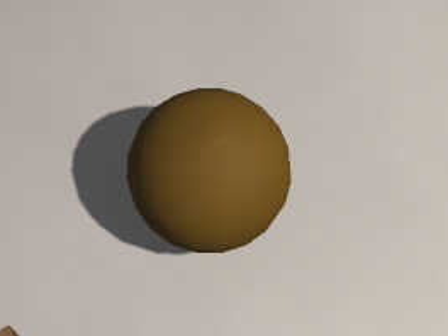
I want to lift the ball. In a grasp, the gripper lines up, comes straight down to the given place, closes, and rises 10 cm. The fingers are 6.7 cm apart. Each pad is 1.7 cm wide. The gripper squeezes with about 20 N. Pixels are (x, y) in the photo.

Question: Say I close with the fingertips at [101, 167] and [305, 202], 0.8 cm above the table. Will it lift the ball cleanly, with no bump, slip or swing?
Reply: Yes
